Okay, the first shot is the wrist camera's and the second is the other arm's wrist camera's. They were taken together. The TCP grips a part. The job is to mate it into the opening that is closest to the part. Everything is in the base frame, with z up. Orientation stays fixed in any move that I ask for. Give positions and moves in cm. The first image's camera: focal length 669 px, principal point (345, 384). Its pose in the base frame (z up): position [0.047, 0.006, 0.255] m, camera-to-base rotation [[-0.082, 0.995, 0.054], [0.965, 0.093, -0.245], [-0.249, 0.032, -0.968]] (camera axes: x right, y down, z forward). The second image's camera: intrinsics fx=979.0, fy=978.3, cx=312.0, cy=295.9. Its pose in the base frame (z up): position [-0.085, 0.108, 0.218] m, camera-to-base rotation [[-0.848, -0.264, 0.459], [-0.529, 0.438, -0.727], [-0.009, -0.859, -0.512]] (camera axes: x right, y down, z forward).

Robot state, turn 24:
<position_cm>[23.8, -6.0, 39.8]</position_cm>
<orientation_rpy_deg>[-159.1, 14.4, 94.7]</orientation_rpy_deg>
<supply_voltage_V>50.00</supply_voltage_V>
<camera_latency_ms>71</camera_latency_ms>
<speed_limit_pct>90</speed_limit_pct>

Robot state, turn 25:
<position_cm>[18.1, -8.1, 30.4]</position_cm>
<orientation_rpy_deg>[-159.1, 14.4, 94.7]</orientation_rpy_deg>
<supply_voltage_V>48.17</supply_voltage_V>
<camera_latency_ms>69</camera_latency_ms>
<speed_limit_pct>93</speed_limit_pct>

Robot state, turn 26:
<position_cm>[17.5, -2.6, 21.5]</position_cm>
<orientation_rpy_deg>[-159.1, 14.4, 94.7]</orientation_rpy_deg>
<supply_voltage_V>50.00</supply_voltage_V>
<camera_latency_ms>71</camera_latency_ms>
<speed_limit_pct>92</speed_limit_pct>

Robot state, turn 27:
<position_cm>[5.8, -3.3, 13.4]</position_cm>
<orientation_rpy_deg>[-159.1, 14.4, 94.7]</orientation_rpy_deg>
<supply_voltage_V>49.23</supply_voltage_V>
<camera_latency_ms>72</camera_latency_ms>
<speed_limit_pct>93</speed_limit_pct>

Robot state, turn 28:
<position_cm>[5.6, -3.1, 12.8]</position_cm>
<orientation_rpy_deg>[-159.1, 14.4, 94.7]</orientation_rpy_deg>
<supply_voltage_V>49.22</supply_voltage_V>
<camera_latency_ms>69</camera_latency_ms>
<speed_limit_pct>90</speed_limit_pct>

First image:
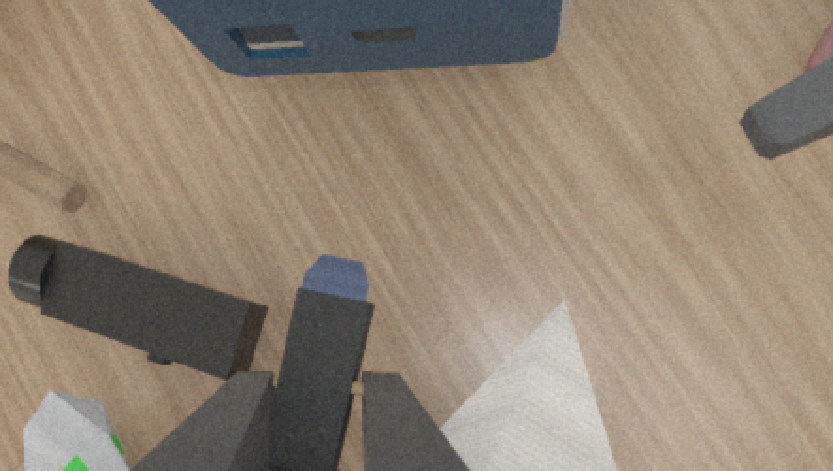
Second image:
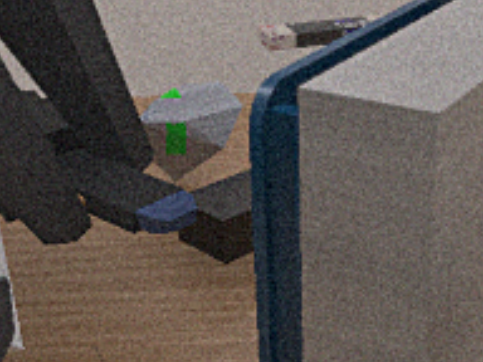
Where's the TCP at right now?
[5.6, -3.1, 12.8]
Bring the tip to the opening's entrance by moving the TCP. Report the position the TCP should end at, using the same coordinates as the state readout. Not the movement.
[1.5, -2.7, 12.7]
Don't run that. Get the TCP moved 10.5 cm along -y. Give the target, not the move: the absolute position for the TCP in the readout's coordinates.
[5.6, -13.6, 12.8]
